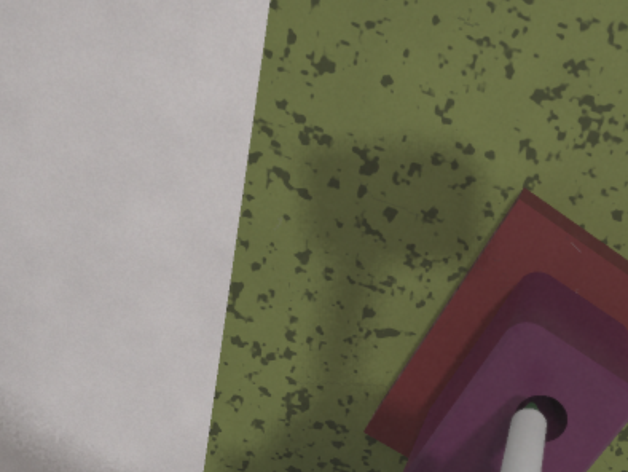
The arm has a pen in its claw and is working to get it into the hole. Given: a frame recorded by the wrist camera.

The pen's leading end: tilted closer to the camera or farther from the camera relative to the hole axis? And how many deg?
Farther, 0.1 degrees
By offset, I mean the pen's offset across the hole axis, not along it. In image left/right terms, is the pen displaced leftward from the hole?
Yes
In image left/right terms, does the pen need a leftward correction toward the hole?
No
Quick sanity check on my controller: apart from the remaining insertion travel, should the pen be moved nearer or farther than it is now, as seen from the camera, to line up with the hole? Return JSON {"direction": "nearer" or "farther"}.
{"direction": "farther"}
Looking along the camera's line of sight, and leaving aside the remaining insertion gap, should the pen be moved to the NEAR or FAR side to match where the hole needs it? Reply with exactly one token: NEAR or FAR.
FAR
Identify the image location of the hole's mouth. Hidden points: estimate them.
[541, 419]
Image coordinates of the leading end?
[532, 401]
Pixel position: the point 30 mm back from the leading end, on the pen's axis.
[522, 461]
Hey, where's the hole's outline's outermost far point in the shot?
[537, 442]
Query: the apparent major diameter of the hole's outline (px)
54 px
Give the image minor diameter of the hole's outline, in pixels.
47 px
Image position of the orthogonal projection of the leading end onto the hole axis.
[540, 422]
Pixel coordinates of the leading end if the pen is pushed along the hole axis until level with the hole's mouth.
[533, 398]
